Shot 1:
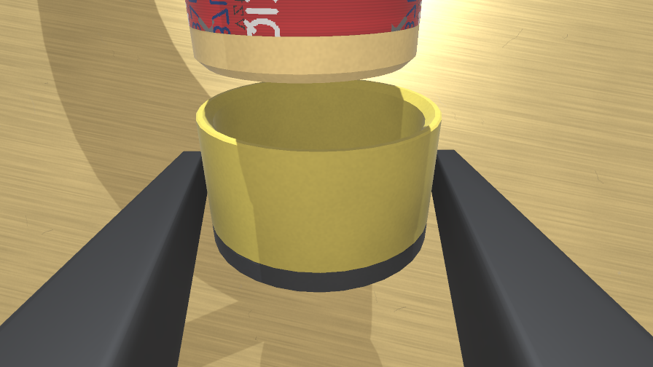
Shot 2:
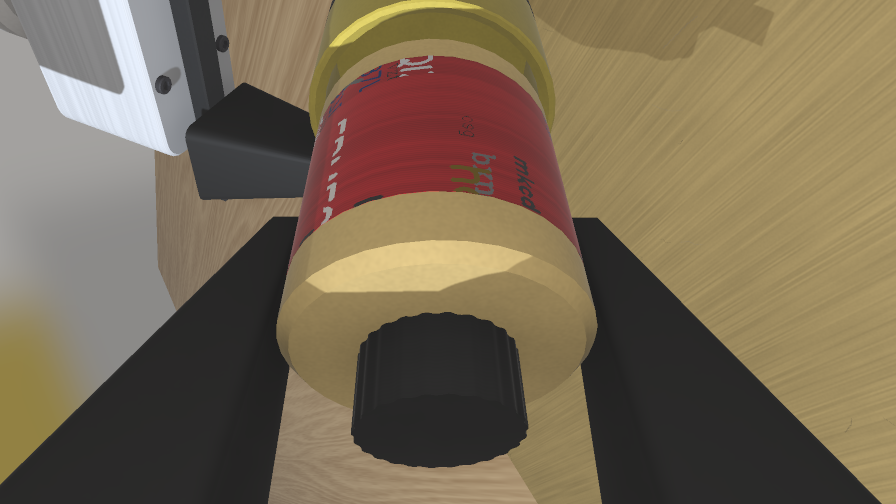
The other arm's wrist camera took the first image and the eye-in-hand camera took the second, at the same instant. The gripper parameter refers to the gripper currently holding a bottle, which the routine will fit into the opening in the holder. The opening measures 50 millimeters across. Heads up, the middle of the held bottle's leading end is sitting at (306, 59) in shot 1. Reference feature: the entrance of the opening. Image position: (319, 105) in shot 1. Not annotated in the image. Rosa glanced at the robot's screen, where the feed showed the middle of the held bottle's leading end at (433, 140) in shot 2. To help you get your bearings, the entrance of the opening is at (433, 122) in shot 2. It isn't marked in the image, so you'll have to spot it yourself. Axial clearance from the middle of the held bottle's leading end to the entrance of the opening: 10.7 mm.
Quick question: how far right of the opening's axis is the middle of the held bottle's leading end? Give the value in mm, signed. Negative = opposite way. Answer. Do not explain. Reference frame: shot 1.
-2.8
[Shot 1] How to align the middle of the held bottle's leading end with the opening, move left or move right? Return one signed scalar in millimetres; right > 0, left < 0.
2.8
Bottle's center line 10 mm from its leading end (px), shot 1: (305, 11)
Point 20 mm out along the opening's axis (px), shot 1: (318, 14)
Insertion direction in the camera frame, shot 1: [0.00, 0.88, 0.47]
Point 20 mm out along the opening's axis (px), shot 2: (434, 178)
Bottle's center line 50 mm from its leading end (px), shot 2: (437, 337)
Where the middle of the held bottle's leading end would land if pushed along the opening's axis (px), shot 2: (433, 111)
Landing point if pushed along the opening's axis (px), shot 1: (307, 105)
